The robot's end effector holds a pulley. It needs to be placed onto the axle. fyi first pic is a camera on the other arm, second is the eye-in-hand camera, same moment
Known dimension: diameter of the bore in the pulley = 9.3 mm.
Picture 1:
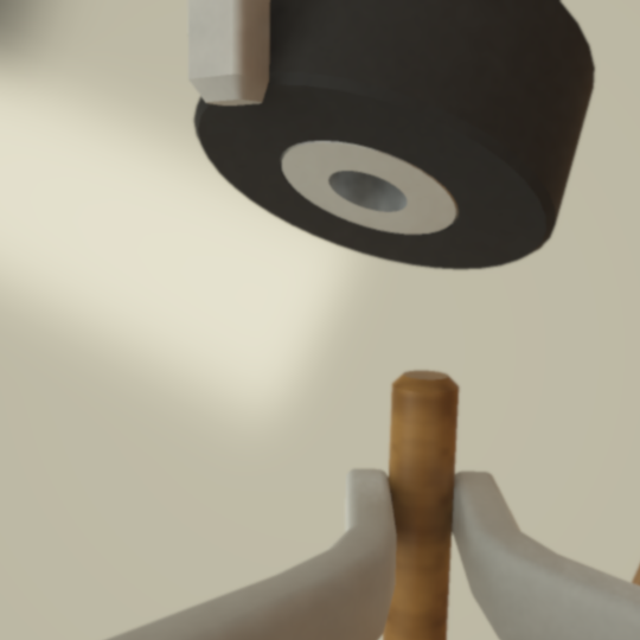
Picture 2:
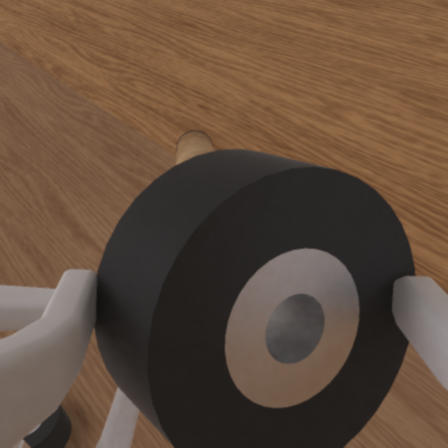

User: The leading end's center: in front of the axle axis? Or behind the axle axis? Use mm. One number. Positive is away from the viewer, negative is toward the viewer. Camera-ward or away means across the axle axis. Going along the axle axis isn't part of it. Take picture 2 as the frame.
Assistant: -9.1

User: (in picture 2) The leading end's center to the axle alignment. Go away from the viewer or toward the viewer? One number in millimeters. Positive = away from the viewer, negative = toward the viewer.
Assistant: 9.1

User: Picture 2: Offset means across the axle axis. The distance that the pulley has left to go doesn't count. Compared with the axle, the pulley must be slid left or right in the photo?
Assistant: Left

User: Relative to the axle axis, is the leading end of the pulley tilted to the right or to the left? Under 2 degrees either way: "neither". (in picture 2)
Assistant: left

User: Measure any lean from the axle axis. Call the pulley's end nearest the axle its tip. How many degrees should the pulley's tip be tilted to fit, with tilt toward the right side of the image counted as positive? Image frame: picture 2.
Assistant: 28.1°
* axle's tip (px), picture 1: (425, 374)
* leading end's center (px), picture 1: (367, 192)
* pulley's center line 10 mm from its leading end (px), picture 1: (393, 115)
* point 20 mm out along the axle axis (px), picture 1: (433, 187)
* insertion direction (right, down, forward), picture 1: [-0.02, 0.98, 0.17]
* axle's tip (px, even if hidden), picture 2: (209, 298)
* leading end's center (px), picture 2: (222, 286)
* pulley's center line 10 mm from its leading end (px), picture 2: (260, 308)
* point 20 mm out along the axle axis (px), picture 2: (214, 346)
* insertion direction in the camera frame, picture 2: [0.02, -0.18, 0.98]
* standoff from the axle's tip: 19.5 mm
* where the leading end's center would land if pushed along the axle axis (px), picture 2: (216, 248)
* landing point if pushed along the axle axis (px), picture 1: (362, 362)

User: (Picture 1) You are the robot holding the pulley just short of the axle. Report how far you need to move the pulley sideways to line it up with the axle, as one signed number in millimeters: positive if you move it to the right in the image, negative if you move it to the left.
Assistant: +7.1 mm

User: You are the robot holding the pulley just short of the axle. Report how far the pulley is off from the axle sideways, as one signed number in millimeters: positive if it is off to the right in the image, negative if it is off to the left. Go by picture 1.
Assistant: -7.1 mm

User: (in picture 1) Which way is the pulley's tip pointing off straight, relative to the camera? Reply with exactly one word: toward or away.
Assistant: toward

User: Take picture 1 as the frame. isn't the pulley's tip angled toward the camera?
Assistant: yes
